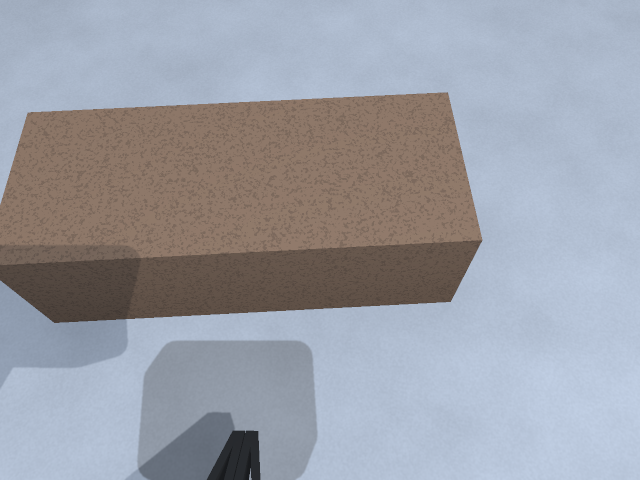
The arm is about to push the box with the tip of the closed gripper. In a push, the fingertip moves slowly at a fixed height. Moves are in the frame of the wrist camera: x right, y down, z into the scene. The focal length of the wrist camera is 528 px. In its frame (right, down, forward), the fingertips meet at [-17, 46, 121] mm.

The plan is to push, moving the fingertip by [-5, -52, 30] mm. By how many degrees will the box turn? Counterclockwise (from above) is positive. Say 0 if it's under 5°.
0
